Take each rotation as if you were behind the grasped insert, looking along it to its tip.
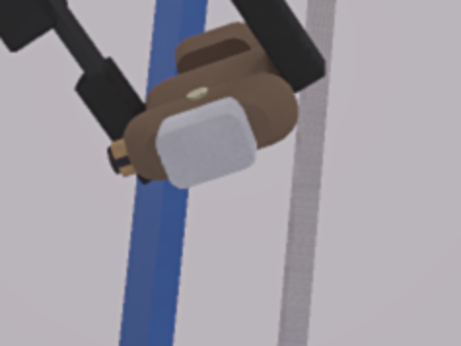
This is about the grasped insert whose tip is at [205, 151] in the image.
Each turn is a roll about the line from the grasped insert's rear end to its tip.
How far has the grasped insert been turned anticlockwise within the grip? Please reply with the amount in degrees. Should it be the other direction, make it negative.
13
